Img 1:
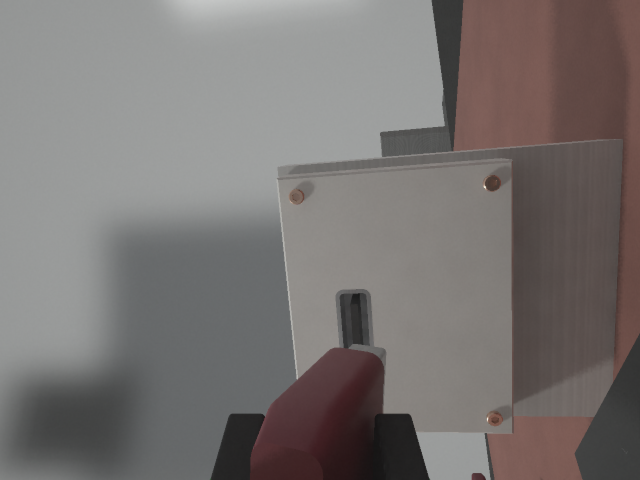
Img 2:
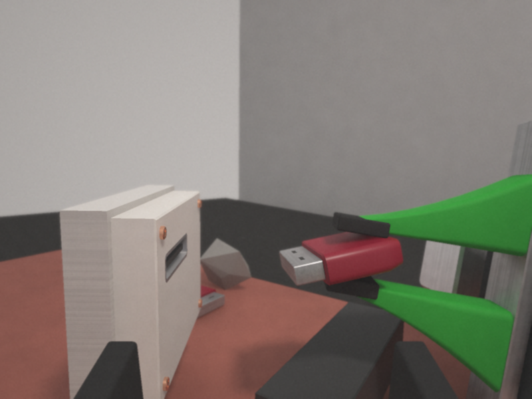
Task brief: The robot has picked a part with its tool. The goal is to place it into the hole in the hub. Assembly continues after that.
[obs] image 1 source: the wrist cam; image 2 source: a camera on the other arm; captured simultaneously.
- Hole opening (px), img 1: [356, 348]
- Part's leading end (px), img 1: [365, 425]
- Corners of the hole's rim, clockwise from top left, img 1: [339, 293], [366, 292], [373, 400], [347, 400]
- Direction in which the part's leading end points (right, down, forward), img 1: [0.34, -0.08, 0.94]
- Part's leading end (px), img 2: [287, 266]
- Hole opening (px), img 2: [177, 255]
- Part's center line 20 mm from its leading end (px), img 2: [336, 255]
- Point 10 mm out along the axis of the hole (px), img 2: [203, 255]
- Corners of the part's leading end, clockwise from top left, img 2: [278, 250], [293, 266], [297, 286], [281, 267]
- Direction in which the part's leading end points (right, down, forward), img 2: [-0.97, 0.19, -0.11]
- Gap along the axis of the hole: 41.8 mm
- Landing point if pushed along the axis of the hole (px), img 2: [179, 265]
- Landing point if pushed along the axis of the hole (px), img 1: [372, 339]

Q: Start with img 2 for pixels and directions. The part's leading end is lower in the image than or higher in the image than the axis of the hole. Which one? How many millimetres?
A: 3.8 mm lower

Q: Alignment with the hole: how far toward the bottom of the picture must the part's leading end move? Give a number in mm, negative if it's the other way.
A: -3.8

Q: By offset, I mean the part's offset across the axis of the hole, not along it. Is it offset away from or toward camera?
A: Away

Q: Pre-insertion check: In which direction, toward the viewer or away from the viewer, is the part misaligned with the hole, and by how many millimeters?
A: Away from the viewer, 4.0 mm

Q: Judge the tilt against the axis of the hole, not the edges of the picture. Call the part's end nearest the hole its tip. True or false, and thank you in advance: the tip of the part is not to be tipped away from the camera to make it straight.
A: False

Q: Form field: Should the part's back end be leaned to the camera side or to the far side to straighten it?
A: The back end should be leaned 4° to the camera side.

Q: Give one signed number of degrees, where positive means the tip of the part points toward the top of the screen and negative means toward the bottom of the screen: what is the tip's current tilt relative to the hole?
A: -13

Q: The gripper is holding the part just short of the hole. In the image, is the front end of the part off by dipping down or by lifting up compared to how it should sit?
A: down

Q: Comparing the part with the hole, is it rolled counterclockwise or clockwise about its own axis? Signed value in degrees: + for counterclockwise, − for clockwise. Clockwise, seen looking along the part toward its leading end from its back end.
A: -5
